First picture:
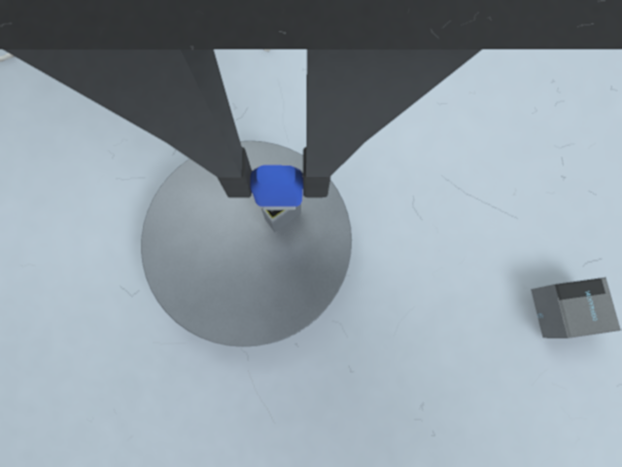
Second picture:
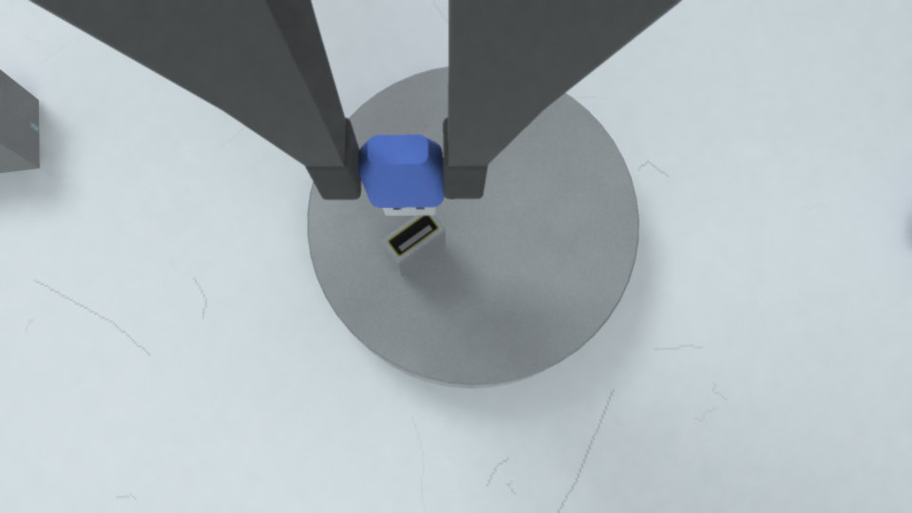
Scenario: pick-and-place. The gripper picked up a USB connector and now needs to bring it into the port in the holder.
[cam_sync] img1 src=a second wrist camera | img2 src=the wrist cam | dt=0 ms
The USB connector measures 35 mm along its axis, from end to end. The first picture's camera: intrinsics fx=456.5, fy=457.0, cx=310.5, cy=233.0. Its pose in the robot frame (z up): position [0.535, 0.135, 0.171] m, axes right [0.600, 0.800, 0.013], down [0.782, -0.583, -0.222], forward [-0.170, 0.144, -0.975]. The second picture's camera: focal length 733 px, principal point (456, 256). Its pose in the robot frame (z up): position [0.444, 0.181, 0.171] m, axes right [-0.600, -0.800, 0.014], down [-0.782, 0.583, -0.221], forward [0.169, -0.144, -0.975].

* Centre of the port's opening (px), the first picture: (281, 204)
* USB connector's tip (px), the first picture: (279, 203)
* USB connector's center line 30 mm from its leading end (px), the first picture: (276, 179)
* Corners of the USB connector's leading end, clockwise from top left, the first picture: (264, 198), (295, 198), (295, 209), (263, 209)
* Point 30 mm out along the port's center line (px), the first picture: (276, 180)
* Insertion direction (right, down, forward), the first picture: [-0.01, 0.22, 0.97]
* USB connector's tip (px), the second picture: (410, 206)
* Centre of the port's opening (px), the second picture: (413, 234)
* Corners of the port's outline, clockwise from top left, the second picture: (388, 241), (427, 213), (438, 227), (399, 256)
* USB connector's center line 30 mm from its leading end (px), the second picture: (400, 159)
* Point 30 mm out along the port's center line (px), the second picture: (407, 199)
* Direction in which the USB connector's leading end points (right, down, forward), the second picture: [0.01, 0.25, 0.97]
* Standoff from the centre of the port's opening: 13.1 mm
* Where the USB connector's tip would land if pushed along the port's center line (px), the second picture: (412, 221)
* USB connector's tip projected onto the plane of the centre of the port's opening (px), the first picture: (281, 213)
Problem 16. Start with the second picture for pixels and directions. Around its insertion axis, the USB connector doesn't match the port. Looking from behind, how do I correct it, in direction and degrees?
Counter-clockwise by 36°
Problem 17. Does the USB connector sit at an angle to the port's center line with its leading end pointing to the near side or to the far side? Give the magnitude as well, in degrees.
Near side, 2°
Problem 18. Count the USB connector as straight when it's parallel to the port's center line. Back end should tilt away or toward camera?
toward
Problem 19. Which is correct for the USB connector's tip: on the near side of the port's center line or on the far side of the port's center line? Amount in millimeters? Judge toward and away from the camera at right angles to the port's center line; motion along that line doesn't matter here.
Far side, 3.4 mm
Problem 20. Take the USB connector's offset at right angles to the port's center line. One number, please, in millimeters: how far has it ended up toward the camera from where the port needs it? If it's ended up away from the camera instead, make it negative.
-3.4 mm
